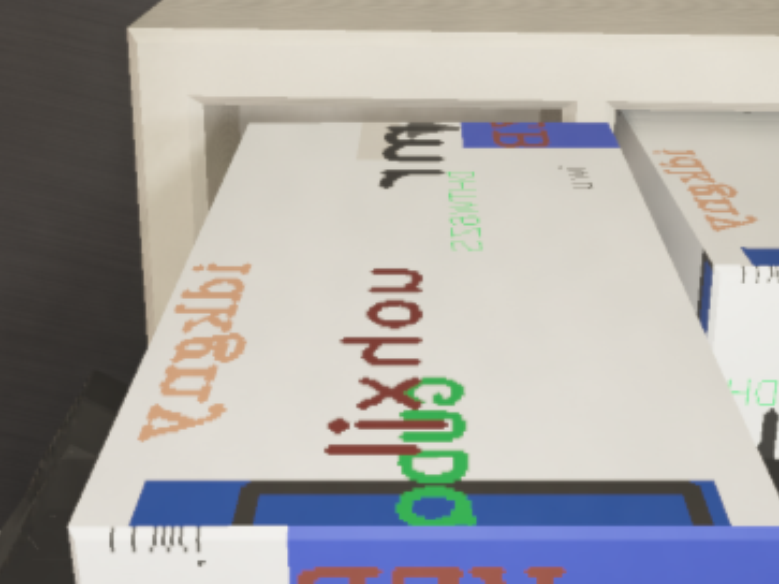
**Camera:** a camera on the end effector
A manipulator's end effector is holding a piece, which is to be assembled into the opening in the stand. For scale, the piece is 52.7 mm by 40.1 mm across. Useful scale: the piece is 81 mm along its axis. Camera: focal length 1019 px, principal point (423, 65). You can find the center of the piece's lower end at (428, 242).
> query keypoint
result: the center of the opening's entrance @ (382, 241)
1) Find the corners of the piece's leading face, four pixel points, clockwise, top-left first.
(254, 125), (603, 124), (590, 351), (268, 351)
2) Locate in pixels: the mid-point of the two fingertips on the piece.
(429, 521)
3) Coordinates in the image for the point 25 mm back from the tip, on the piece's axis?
(429, 334)
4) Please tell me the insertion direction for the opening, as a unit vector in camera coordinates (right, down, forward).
[0.01, -0.26, 0.97]
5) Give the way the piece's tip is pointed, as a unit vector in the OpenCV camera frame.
[0.00, -0.32, 0.95]
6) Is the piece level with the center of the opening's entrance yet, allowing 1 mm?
No
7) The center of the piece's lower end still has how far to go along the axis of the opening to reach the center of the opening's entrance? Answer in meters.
0.0097 m
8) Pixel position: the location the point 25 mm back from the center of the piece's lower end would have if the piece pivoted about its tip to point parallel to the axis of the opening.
(428, 325)
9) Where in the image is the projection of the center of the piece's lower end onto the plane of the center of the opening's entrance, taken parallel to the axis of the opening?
(428, 216)
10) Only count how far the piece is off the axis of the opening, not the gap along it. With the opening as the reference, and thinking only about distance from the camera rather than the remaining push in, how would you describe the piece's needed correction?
Further from the camera
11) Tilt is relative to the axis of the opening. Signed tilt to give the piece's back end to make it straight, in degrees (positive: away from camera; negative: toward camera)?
-3°
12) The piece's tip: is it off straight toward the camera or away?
Toward, by 3°.
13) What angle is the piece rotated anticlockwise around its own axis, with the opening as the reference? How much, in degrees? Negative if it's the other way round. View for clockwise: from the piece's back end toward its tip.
+1
